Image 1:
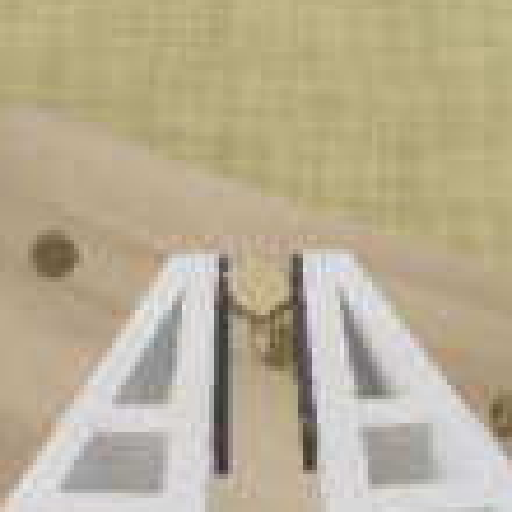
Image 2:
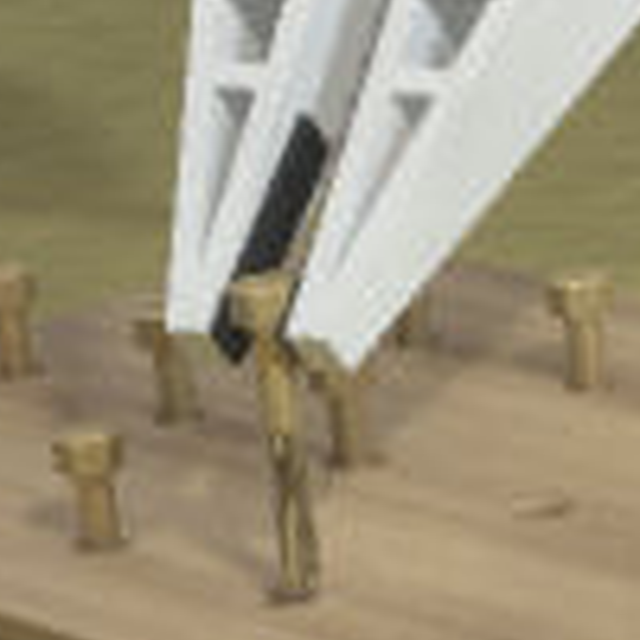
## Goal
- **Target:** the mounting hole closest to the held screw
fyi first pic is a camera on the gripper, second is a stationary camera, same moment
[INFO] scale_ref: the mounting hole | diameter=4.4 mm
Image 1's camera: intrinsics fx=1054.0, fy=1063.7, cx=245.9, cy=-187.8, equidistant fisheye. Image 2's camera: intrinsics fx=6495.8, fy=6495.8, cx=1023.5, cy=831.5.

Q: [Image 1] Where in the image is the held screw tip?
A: [261, 340]
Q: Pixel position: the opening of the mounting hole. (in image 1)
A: [280, 343]
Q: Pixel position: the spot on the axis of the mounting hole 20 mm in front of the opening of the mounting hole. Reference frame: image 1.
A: [286, 295]
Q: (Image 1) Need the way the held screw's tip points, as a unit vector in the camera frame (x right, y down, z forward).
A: [0.02, 0.63, 0.78]
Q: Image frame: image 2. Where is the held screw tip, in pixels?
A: [302, 579]
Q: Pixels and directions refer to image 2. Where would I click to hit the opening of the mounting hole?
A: [284, 596]
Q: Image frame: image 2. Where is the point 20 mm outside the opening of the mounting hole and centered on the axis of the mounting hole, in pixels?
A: [247, 334]
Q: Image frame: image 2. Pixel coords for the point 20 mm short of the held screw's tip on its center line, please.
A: [269, 316]
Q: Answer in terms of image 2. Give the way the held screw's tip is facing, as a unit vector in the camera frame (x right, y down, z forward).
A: [0.08, 0.94, 0.34]
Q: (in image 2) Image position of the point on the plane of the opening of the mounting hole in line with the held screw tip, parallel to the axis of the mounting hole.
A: [304, 597]
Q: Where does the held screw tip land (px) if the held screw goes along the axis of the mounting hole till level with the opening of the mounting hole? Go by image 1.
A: [261, 343]
